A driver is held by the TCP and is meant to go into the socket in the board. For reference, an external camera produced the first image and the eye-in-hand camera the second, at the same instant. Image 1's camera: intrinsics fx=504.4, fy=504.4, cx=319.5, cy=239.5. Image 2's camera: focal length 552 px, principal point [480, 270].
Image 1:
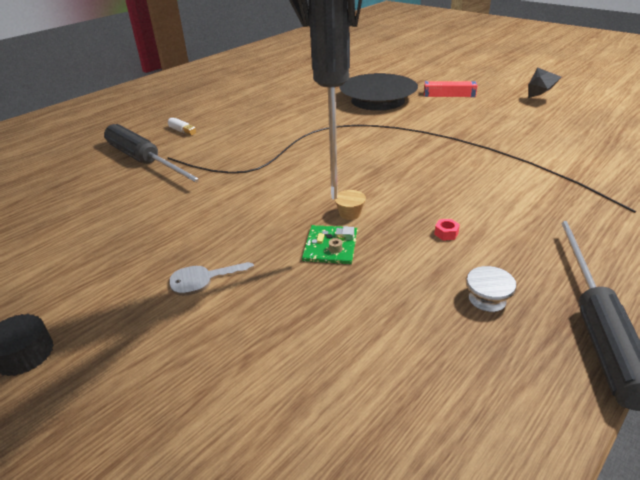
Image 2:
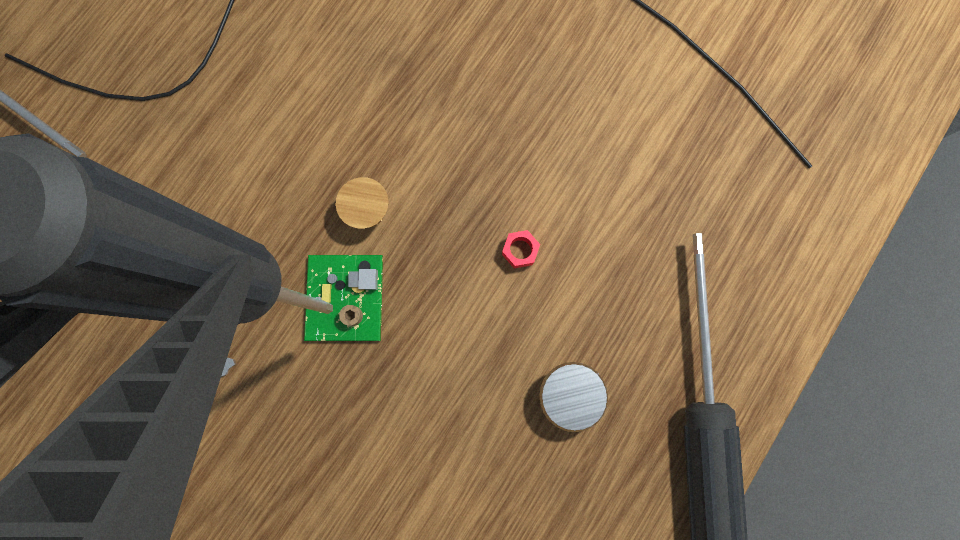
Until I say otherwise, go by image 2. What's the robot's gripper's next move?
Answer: It's lined up and straight, so slide it straight in.
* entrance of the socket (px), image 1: [335, 242]
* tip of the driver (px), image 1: [334, 198]
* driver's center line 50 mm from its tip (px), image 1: [332, 129]
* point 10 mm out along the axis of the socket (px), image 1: [335, 230]
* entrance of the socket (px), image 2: [349, 315]
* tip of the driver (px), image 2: [328, 308]
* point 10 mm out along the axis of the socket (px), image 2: [344, 313]
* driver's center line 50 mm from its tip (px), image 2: [284, 295]
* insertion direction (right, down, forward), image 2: [0.00, 0.15, 0.99]
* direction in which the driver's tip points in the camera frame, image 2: [0.00, 0.15, 0.99]
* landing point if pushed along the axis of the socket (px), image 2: [349, 314]
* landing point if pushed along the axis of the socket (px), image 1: [335, 242]
